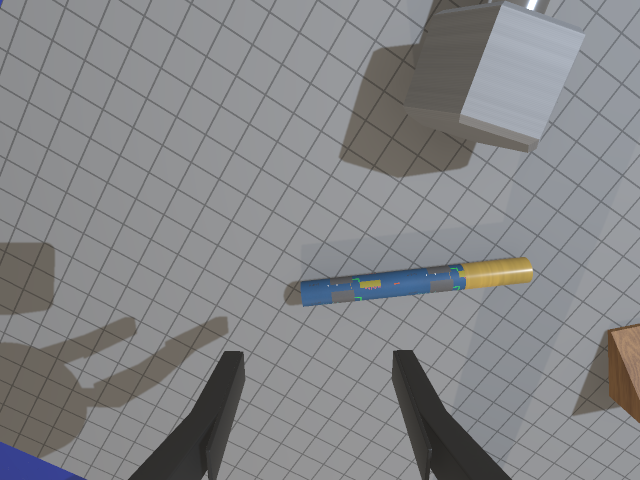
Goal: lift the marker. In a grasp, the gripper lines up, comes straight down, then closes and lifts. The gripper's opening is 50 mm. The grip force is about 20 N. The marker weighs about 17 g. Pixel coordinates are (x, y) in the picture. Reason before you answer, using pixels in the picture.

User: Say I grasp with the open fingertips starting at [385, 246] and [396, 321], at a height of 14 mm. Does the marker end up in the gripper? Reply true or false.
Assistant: Way in: clear.
The fingers overlap it by 2 mm from their tips.
They meet a corner or a slope.
That's too steep for friction to hold.
Answer: false
